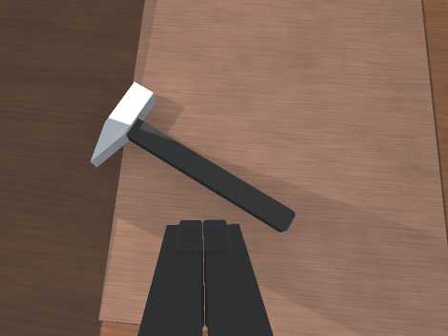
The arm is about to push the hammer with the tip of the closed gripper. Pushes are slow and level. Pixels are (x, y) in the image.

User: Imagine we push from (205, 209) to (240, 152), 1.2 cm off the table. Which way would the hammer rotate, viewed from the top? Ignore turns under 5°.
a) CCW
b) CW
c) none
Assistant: a
